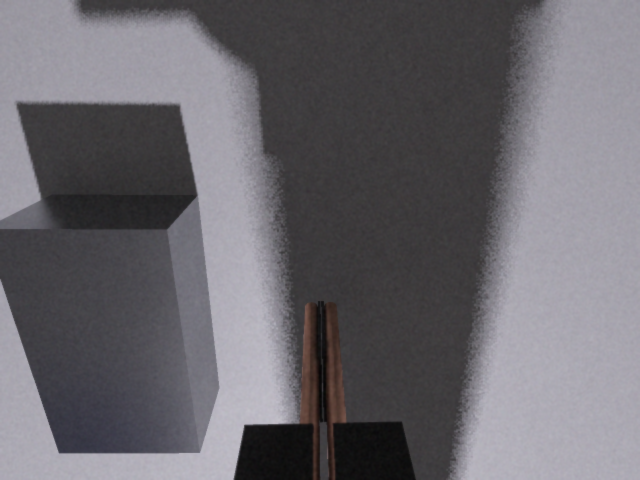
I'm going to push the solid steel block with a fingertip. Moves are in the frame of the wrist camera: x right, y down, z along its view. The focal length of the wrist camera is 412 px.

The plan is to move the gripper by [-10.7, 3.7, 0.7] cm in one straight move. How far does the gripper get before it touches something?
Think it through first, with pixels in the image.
Path of the gripper's tip: [321, 330] to [4, 436]
Height above the table: 2.1 cm to 2.8 cm
After 3.9 cm, a finger hits the solid steel block at [185, 360].
Answer: About 3.9 cm
